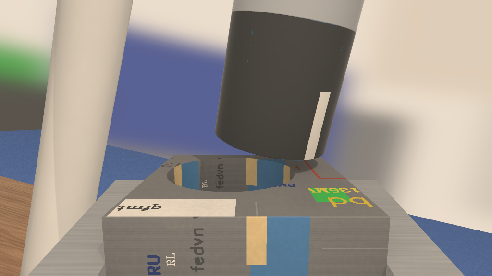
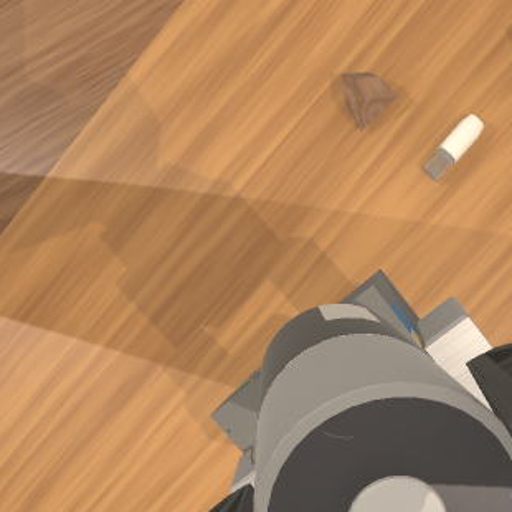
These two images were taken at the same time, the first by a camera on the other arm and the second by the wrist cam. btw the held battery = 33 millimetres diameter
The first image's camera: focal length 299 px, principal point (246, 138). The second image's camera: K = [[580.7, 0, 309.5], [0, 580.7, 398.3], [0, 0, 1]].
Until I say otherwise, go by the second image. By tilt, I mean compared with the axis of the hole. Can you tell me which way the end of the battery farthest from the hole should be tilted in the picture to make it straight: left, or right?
Left

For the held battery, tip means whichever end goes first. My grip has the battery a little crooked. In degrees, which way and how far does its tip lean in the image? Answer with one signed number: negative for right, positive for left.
12°

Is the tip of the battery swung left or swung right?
It's swung left.

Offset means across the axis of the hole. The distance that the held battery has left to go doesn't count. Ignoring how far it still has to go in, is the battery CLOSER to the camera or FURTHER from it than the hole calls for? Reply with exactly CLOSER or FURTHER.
CLOSER

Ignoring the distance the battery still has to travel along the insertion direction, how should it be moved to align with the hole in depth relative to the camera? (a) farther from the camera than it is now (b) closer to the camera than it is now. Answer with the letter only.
a
